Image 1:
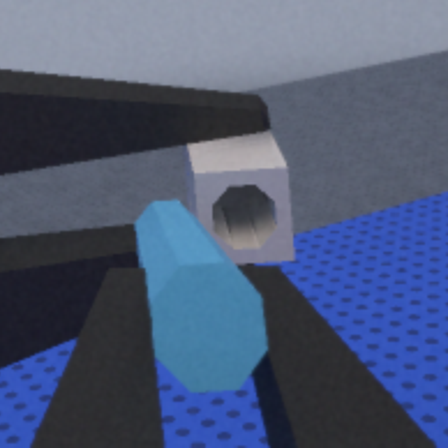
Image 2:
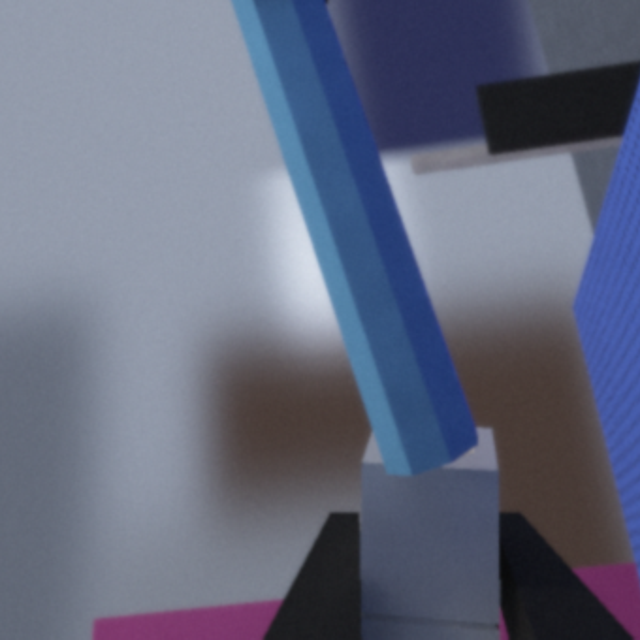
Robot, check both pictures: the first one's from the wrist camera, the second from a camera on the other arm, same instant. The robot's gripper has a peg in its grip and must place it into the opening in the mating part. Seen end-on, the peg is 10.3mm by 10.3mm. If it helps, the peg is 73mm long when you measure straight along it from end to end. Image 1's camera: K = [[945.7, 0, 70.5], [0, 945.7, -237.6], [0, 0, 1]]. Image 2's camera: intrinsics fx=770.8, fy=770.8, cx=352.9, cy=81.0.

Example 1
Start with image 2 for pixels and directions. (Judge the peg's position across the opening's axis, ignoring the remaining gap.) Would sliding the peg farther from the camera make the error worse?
No
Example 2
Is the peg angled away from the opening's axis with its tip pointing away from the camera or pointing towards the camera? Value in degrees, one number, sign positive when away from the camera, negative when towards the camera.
-1
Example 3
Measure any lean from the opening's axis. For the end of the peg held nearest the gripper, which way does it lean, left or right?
left
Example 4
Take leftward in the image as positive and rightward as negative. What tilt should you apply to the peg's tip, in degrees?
20°
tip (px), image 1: [167, 235]
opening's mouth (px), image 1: [244, 216]
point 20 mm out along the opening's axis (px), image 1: [266, 281]
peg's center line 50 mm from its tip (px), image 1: [189, 285]
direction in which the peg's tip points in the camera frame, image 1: [0.04, 0.35, 0.93]
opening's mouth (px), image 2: [431, 444]
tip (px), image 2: [433, 452]
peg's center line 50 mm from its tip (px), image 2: [288, 30]
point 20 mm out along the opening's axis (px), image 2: [431, 280]
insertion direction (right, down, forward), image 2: [-0.02, 0.99, -0.13]
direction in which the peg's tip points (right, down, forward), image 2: [0.33, 0.93, -0.17]
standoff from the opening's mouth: 3.3 mm
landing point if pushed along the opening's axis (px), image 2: [433, 484]
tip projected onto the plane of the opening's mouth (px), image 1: [165, 225]
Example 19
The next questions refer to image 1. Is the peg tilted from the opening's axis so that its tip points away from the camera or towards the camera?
away
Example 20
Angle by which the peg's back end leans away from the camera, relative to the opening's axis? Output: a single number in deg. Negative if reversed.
-20
